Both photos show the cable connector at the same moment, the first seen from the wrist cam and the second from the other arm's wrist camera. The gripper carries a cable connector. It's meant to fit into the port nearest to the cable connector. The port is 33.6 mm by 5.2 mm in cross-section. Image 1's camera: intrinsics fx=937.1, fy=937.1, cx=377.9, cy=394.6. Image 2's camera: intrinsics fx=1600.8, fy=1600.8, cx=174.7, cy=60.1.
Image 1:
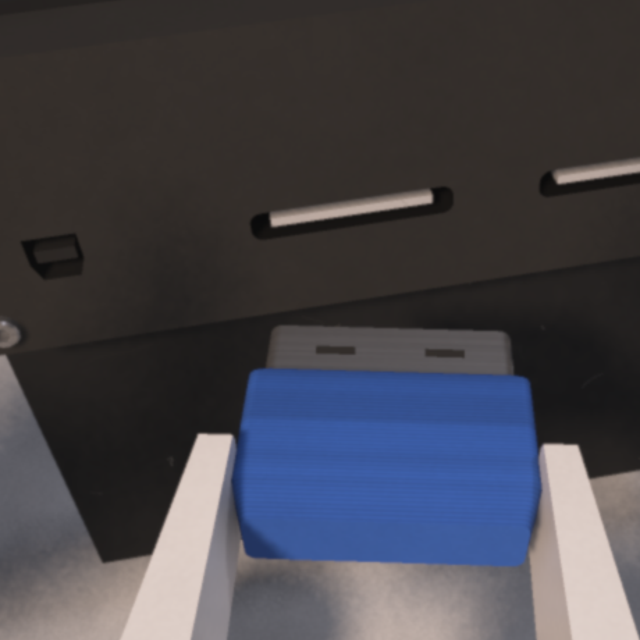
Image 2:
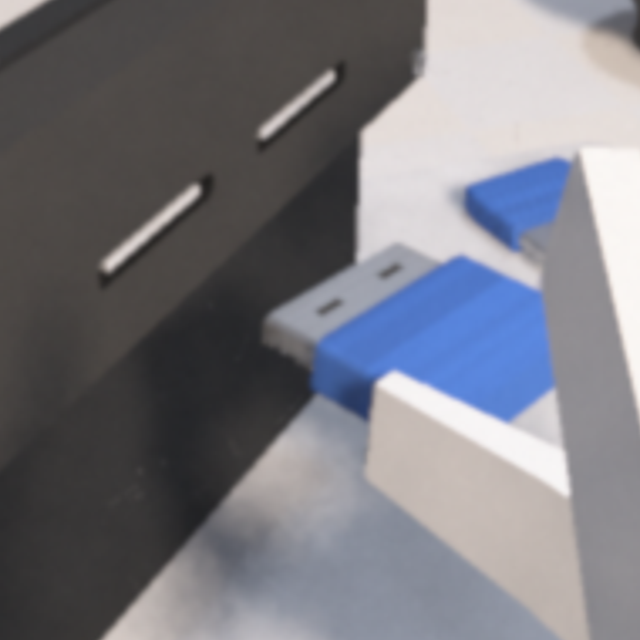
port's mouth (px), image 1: (353, 213)
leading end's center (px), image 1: (390, 340)
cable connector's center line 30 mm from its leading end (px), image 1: (385, 512)
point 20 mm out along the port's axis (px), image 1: (372, 287)
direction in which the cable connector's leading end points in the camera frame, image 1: [0.03, -0.72, 0.69]
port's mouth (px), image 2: (158, 228)
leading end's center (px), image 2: (333, 289)
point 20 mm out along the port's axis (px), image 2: (266, 265)
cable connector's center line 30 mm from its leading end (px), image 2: (499, 376)
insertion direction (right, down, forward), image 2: [-0.84, -0.23, 0.49]
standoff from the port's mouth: 31 mm
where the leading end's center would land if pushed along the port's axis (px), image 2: (161, 230)
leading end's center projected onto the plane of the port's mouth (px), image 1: (357, 216)
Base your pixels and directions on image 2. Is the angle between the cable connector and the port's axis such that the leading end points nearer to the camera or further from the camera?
further
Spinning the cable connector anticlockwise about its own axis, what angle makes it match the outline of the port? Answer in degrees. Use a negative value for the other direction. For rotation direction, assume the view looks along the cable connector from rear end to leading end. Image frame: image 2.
+4
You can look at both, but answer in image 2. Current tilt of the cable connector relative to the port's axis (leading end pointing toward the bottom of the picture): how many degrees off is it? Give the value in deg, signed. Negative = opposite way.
-8
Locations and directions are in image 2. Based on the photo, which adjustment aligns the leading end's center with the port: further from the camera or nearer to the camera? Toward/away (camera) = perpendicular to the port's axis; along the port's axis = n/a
nearer
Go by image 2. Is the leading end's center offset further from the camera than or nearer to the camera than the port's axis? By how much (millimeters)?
further, 1 mm
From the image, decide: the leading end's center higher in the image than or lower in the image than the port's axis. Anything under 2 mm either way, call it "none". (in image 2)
none
